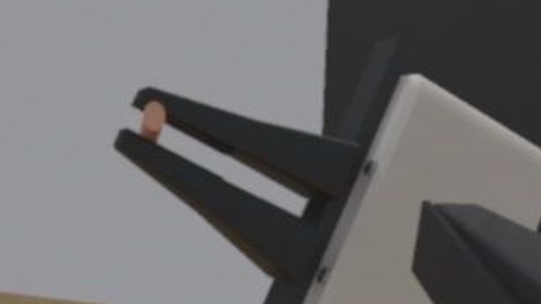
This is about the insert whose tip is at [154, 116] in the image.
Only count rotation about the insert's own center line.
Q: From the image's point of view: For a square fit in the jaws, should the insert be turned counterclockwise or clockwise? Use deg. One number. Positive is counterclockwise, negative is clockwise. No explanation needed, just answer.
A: -25

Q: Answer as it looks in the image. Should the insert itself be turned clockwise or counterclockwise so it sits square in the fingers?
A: Clockwise
